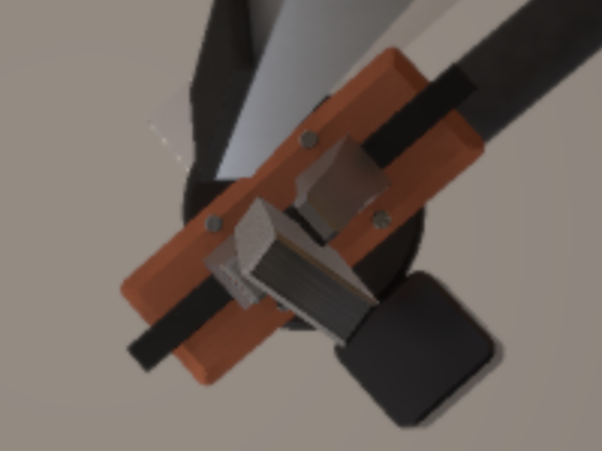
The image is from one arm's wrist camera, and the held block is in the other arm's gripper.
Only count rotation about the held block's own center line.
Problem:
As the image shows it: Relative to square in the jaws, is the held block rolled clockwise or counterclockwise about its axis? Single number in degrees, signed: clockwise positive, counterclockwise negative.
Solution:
-12
